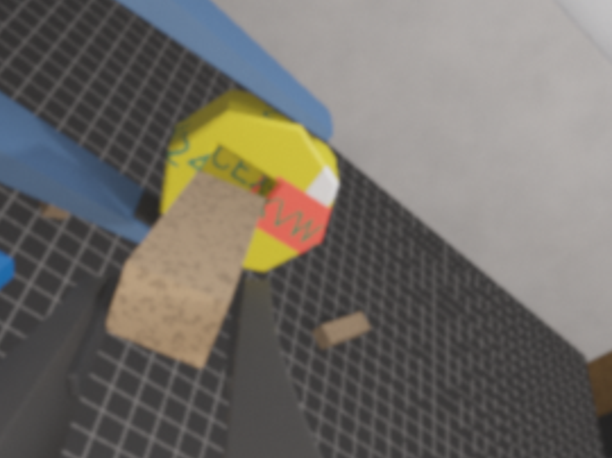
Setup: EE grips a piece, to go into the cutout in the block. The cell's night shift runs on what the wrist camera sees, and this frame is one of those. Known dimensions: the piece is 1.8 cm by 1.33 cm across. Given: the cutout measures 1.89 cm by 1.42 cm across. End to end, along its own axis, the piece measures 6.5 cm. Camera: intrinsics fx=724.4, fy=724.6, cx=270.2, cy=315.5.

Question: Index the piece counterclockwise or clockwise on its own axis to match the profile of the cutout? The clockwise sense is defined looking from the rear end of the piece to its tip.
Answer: Clockwise

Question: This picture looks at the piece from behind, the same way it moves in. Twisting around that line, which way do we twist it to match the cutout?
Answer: Clockwise.

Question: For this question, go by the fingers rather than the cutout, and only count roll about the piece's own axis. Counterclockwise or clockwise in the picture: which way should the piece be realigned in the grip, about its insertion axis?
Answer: counterclockwise

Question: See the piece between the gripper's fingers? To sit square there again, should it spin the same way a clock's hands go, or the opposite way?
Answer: It should spin the opposite way to a clock's hands, by 21°.

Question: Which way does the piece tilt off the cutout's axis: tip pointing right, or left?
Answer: Right

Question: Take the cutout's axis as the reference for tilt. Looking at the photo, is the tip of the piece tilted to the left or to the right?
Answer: To the right.

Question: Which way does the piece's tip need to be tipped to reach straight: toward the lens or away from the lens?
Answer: Toward the lens, by 12°.

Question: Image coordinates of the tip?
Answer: (222, 208)

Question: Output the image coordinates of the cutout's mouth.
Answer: (233, 186)

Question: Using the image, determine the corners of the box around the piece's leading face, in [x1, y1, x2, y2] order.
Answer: [180, 170, 266, 245]

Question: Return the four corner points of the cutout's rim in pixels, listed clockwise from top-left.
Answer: (217, 146), (278, 184), (248, 223), (188, 187)

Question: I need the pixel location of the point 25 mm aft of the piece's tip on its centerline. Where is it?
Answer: (205, 240)

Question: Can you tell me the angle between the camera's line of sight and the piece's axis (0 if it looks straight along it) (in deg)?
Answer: 18

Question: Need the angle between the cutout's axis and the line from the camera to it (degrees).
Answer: 27

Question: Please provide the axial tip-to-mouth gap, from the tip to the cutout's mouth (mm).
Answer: 12.7

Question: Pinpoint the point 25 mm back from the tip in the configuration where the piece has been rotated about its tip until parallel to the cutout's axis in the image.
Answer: (215, 263)

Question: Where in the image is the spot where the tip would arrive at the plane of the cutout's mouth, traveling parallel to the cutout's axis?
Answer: (226, 184)
